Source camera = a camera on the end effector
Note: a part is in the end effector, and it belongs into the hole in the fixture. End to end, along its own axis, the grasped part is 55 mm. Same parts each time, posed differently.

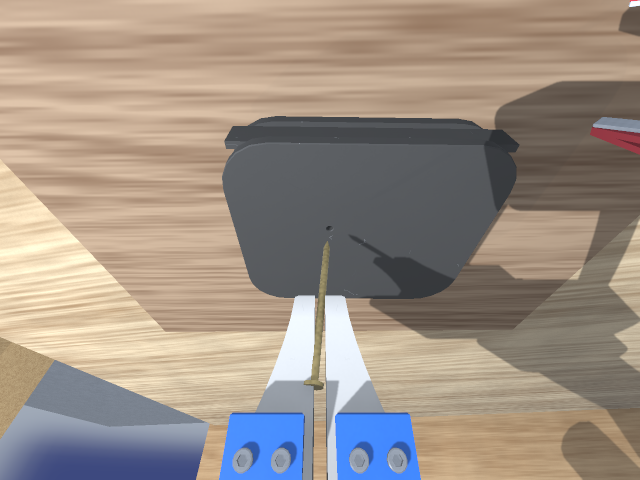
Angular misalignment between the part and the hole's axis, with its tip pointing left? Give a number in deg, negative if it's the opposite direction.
-5

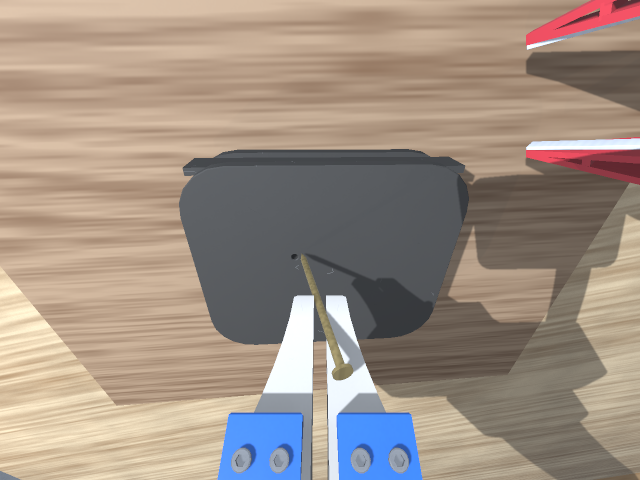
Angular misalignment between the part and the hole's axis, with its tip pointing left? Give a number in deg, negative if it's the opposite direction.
10
